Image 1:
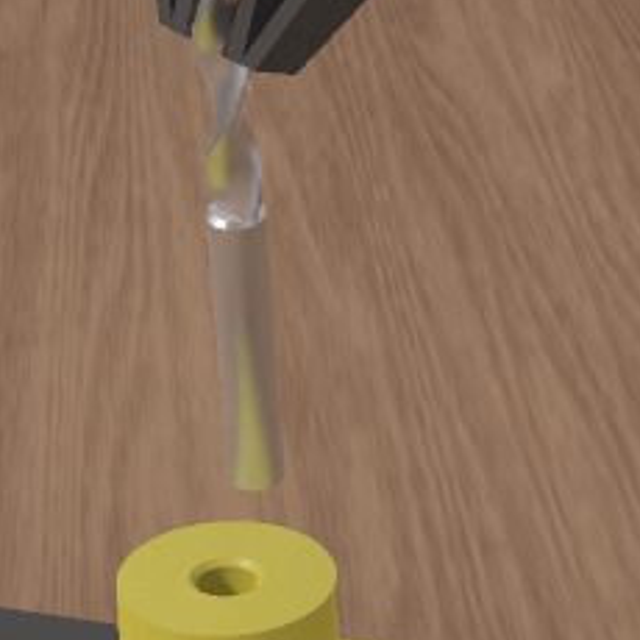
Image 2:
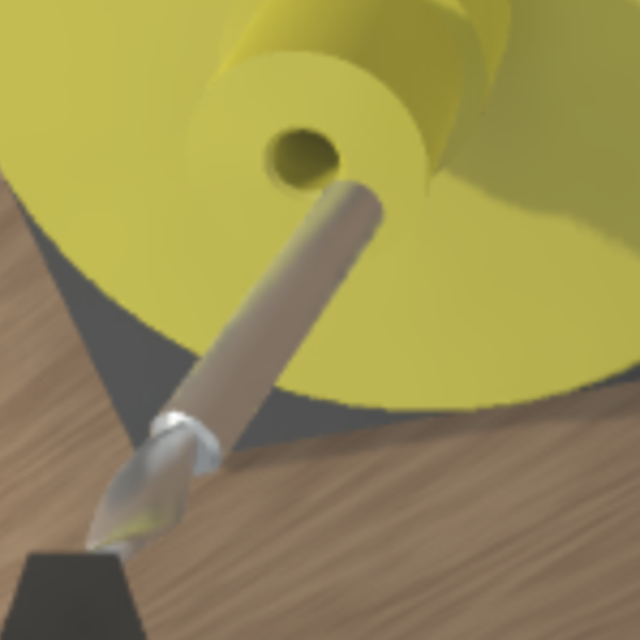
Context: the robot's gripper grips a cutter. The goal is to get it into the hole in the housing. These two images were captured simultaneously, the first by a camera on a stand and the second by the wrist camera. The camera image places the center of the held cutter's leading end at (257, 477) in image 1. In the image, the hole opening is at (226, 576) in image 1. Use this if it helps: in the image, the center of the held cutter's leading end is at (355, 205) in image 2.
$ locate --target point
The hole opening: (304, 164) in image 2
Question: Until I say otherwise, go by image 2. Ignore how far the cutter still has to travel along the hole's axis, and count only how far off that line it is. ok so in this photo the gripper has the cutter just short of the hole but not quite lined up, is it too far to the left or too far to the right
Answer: too far to the right
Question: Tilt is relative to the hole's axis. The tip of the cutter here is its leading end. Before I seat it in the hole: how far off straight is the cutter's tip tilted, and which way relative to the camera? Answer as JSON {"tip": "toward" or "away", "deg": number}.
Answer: {"tip": "toward", "deg": 9}
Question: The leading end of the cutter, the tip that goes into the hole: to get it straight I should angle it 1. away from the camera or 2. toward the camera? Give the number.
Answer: 1
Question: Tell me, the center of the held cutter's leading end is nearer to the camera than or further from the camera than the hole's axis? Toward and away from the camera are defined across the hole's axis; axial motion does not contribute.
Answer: nearer
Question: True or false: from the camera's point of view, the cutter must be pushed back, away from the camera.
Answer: True
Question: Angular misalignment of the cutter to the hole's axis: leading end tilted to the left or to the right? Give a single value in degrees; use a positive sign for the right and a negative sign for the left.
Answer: 7
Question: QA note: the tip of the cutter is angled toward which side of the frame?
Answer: Right
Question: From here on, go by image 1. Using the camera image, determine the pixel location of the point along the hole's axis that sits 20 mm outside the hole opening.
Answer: (219, 375)
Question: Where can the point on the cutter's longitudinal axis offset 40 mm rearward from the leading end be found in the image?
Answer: (226, 99)
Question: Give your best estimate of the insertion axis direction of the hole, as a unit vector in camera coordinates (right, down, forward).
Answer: [-0.02, 0.90, 0.43]
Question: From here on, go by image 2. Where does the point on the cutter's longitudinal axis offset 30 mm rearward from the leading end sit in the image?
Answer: (177, 455)
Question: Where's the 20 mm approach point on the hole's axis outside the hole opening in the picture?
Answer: (239, 292)
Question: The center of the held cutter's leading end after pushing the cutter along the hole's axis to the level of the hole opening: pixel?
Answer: (374, 161)
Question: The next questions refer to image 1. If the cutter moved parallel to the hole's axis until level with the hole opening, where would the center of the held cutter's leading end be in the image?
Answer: (259, 547)
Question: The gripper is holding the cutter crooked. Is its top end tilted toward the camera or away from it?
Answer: toward
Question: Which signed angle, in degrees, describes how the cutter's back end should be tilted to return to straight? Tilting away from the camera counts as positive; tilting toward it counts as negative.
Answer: +11°
